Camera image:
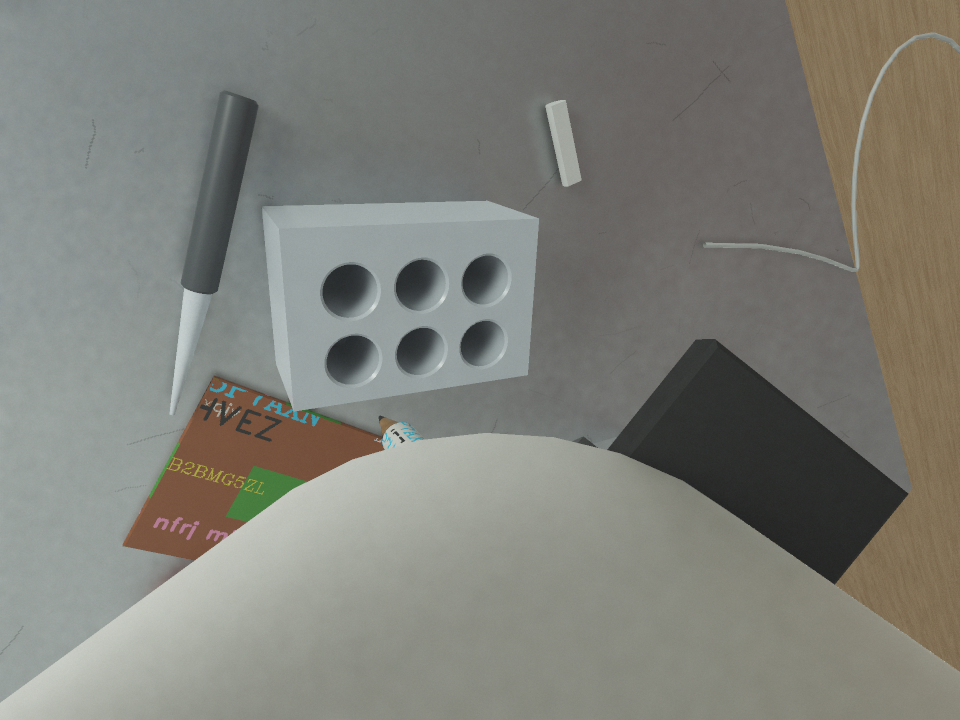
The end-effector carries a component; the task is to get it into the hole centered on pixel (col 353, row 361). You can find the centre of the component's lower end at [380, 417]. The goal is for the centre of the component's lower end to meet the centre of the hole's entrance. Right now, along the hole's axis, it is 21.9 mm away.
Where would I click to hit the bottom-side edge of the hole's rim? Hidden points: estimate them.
[356, 385]
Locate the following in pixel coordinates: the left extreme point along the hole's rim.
[327, 365]
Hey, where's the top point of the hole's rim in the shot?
[351, 336]
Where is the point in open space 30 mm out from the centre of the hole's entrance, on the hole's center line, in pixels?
[379, 399]
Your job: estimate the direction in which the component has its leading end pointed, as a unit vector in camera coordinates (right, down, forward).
[-0.47, -0.28, 0.84]
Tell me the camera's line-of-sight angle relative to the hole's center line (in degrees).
26 degrees
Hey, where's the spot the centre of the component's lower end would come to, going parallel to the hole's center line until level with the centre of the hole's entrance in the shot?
[362, 388]
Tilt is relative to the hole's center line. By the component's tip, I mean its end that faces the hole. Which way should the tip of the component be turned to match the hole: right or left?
Right
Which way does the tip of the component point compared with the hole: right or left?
Left
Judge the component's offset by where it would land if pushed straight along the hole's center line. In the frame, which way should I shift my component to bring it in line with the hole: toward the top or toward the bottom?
top
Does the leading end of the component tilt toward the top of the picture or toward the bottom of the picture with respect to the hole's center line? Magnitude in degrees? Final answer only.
Down, 4 degrees
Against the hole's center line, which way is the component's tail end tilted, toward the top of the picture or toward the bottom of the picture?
Up
